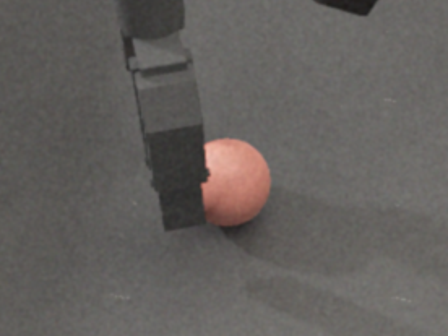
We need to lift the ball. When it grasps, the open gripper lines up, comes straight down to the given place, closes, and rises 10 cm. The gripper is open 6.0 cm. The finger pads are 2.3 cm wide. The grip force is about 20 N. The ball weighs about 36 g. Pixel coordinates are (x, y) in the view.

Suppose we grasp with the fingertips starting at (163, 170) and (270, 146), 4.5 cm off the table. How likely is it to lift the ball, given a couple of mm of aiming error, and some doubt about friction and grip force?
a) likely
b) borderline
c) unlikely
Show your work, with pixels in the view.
Way in: clear.
The fingers overlap it by 0.3 cm from their tips.
They meet a corner or a slope.
That's too steep for friction to hold.
Answer: c
